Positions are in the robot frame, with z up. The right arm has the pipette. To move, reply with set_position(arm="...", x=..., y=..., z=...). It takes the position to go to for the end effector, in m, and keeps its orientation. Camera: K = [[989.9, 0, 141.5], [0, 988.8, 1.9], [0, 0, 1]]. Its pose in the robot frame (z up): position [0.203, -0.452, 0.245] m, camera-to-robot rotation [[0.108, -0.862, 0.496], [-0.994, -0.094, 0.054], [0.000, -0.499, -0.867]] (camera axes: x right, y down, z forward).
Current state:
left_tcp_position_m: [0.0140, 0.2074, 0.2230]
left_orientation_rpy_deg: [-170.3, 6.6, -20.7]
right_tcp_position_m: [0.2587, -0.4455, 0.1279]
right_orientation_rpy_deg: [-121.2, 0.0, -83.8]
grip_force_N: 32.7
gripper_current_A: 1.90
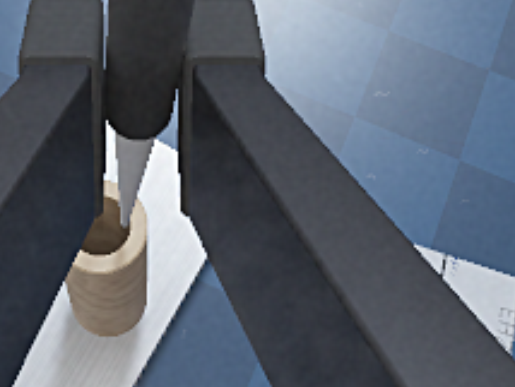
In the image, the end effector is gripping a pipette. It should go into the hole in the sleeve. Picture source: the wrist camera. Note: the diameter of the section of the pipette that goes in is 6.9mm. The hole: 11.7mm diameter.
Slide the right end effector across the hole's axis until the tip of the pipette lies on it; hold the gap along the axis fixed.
set_position(arm="right", x=0.2593, y=-0.4407, z=0.1279)
